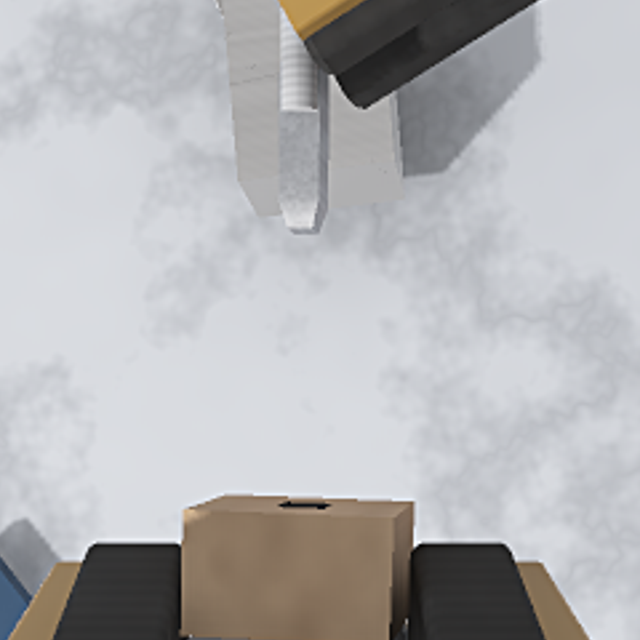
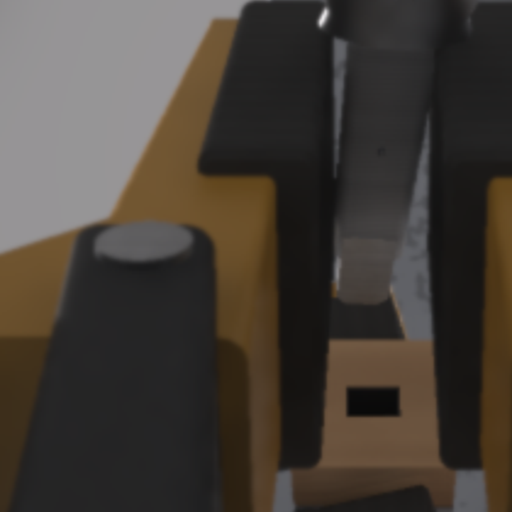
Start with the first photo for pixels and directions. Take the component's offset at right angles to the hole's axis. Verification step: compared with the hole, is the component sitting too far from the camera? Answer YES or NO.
NO
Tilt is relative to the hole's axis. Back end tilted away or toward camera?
away
